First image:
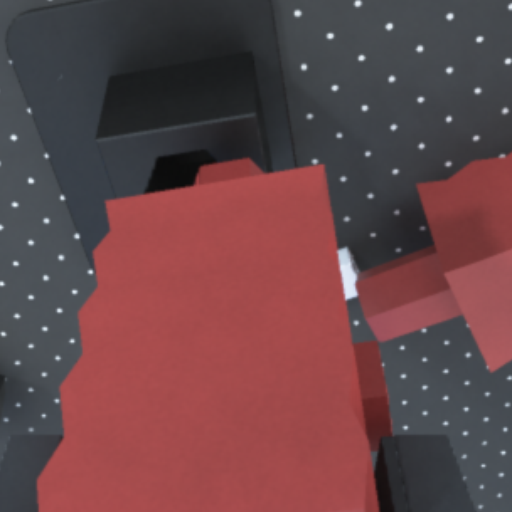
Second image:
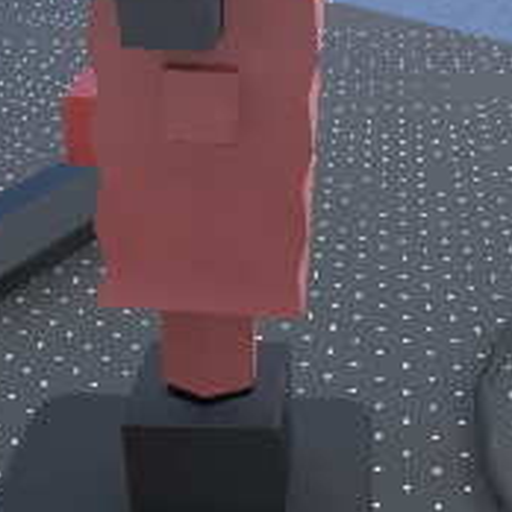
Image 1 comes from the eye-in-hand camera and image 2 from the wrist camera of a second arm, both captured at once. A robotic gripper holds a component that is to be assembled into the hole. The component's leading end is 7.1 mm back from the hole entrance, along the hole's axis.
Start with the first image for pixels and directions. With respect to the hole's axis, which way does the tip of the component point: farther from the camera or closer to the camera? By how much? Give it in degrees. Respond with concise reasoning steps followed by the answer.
If it were straight, the component would be seen about 36° from end-on
It's seen about 32° from end-on
Its tail end leans 36 - 32 = 4° closer to the camera, so its tip points farther from the camera
=> farther, 4°

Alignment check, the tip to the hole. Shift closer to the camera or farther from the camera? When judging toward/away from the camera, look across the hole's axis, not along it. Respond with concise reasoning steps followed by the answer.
The first image: tip at [233, 196], hole at [190, 188]
The second image: tip at [210, 371], hole at [210, 380]
Let g be the gap along the axis, d the offset away from the first image's camera, and s the offset to the right in the first image
s ≈ 8.2 mm
In the first image it looks 1.1 mm out along the axis: 0.58 g + 0.81 d - 0.04 s = 1.1
In the second image it looks 1.5 mm out along the axis: 0.85 g + 0.19 d - 0.48 s = 1.5
Solving: g = 7.1 mm, d = -3.4 mm
=> farther

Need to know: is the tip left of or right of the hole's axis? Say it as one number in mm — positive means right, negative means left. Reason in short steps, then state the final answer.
Tip at [233, 196], hole at [190, 188]
Gap along the axis ≈ 7.1 mm
Pushed straight in, it lands at [233, 174]
Its miss has a component of 42.5 px right
Scale that way ≈ 5.16 px/mm
Offset = 42.5 / 5.16 = 8.2 mm
=> +8.2
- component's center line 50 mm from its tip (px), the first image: [230, 389]
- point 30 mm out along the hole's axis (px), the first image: [185, 291]
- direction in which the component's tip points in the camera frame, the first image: [0.03, -0.60, 0.80]
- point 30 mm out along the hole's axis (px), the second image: [200, 233]
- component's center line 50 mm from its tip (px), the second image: [214, 94]
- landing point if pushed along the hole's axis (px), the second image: [212, 405]
